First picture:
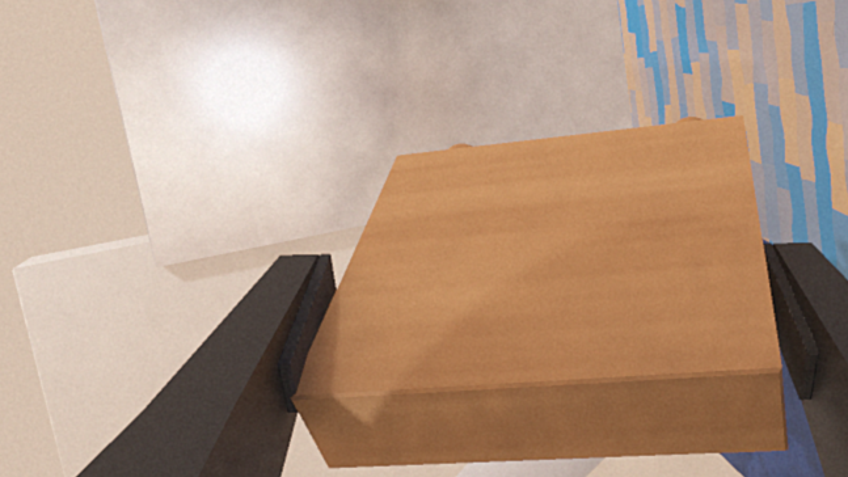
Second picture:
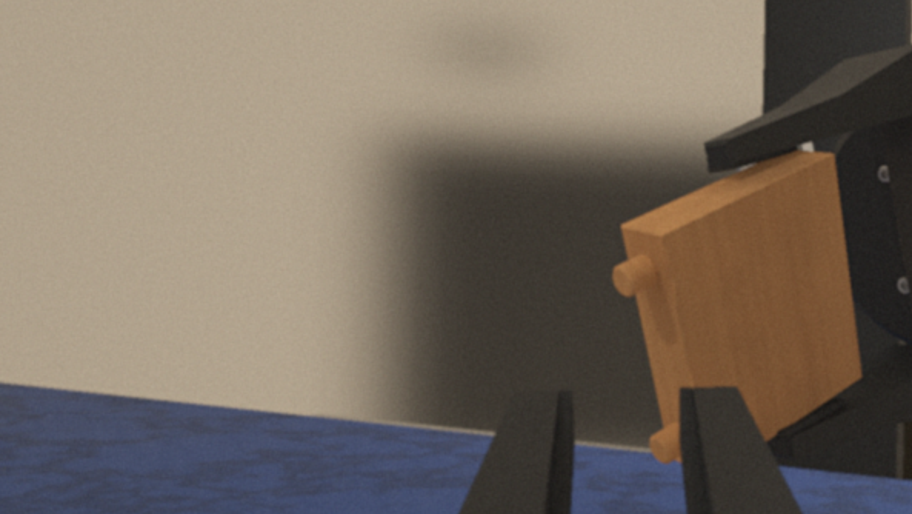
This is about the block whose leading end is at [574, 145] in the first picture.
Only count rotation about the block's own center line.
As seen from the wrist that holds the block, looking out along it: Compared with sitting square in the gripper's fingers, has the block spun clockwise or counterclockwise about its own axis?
Counterclockwise
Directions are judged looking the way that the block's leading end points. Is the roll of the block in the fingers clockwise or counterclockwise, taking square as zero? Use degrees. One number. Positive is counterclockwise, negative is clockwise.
11
